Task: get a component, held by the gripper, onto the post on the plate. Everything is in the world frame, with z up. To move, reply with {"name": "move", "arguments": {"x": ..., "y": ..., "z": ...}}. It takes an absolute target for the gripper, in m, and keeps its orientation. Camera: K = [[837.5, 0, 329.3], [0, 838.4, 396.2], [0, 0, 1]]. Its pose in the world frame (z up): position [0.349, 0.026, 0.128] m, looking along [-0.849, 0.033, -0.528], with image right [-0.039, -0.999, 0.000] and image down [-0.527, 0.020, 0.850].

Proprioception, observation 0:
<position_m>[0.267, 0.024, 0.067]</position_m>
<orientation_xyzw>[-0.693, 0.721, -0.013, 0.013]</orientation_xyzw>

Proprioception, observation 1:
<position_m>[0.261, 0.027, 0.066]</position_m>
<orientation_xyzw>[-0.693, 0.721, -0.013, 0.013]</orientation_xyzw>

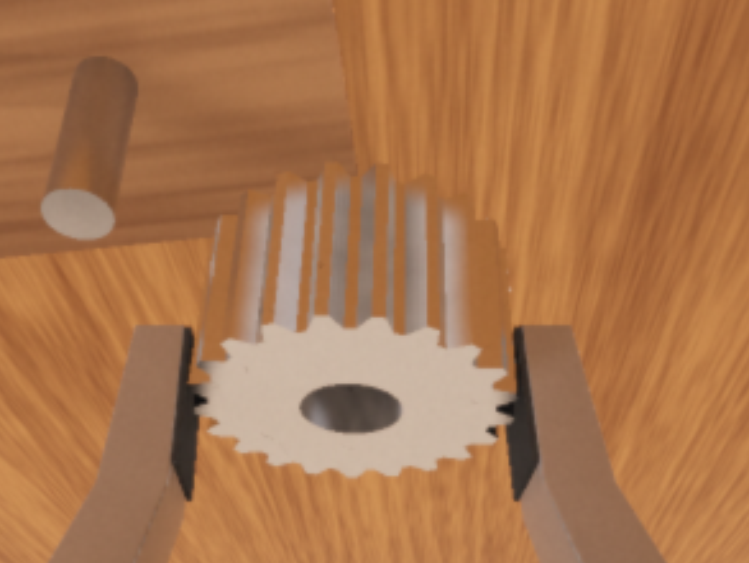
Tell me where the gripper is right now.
[0.261, 0.027, 0.066]
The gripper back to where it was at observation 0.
{"name": "move", "arguments": {"x": 0.267, "y": 0.024, "z": 0.067}}
